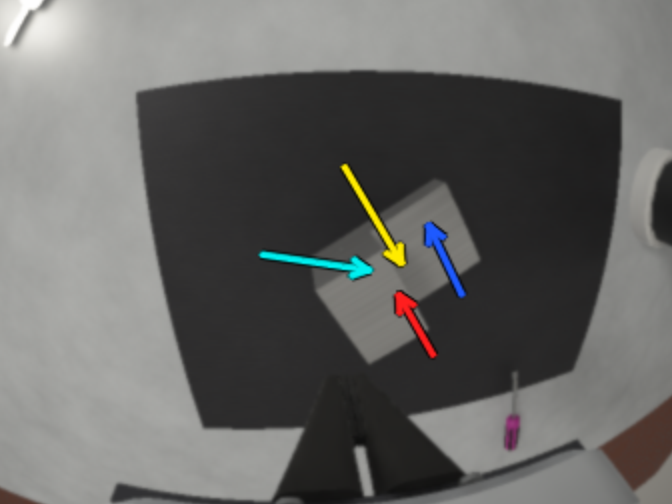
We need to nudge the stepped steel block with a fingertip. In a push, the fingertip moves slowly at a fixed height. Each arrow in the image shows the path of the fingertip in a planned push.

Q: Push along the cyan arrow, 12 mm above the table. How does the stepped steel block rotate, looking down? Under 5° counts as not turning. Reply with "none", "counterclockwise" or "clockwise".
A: none
